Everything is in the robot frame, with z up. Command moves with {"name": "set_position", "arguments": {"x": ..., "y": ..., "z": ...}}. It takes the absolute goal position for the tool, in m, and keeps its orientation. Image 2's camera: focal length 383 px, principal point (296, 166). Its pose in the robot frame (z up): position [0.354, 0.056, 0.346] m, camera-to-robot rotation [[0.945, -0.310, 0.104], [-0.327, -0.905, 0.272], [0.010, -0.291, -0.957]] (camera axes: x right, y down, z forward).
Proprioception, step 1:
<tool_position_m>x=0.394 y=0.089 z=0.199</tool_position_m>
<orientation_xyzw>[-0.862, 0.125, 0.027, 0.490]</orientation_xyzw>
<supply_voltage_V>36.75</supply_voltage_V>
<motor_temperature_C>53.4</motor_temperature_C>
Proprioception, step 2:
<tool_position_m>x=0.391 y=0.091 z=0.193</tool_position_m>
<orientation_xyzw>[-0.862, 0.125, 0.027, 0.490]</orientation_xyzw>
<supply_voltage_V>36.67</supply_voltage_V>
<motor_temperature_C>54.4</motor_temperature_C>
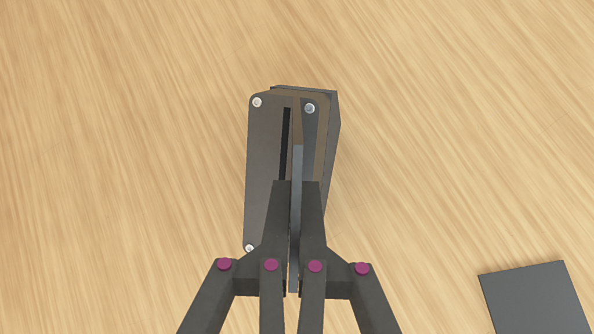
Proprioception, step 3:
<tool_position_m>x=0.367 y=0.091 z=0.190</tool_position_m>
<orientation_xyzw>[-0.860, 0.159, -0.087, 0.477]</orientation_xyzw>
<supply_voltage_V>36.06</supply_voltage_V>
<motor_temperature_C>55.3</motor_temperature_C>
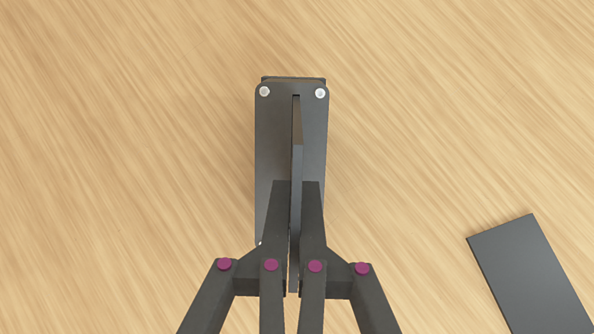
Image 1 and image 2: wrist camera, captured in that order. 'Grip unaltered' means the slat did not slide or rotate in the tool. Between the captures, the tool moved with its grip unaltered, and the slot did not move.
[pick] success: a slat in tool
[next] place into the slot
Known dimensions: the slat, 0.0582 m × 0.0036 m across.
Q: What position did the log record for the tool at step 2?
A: x=0.391 y=0.091 z=0.193
